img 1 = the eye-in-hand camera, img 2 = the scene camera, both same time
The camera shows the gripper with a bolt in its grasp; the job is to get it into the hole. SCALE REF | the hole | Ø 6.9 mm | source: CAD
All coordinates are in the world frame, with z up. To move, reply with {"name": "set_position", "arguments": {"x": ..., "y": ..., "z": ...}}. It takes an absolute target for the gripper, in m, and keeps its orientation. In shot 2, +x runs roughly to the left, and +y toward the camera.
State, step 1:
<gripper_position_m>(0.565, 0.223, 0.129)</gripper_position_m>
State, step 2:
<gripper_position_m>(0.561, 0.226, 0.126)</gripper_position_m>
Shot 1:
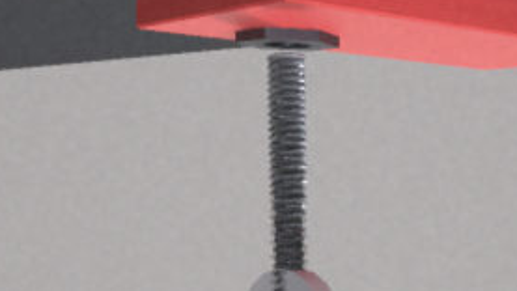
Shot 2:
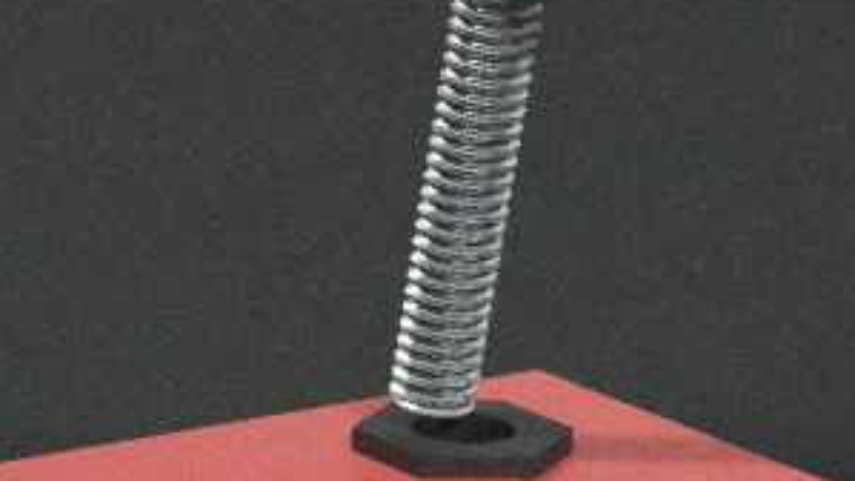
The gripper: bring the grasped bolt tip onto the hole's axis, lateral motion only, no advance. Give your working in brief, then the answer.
Now at (0.561, 0.226, 0.126)
Move by (-0.002, 0.001, 0.000)
x: 0.561 - 0.002 = 0.559
y: 0.226 + 0.001 = 0.227
z: 0.126 + 0.000 = 0.126
So: {"name": "set_position", "arguments": {"x": 0.559, "y": 0.227, "z": 0.126}}
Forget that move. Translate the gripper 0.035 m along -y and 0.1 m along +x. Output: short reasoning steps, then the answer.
Now at (0.561, 0.226, 0.126)
Move by (0.100, -0.035, 0.000)
x: 0.561 + 0.100 = 0.661
y: 0.226 - 0.035 = 0.191
z: 0.126 + 0.000 = 0.126
So: {"name": "set_position", "arguments": {"x": 0.661, "y": 0.191, "z": 0.126}}
